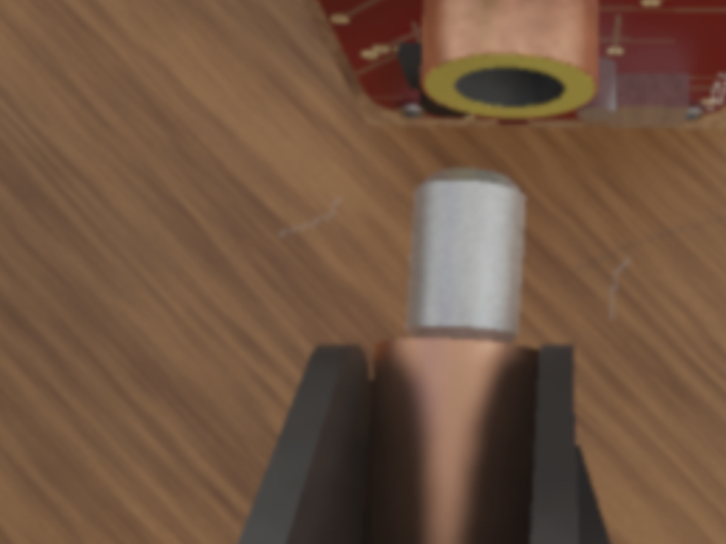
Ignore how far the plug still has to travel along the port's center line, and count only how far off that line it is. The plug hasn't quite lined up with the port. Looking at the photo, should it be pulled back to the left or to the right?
It should be pulled back to the right.
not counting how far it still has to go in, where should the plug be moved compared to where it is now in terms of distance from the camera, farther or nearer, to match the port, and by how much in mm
farther, 2.0 mm
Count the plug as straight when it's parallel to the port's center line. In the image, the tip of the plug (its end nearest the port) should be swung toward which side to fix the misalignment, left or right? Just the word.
left
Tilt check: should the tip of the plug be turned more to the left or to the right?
left
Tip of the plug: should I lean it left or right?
Left.
